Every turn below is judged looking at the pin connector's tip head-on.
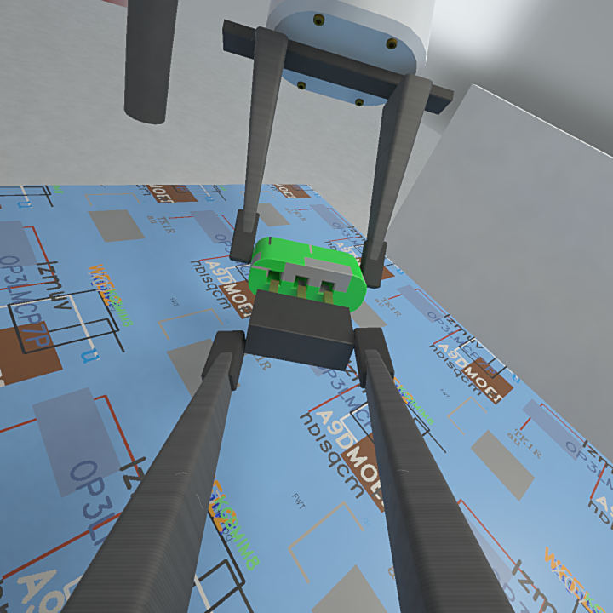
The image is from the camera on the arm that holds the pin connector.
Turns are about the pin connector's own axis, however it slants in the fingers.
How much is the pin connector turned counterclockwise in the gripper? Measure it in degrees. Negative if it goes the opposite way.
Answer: +15
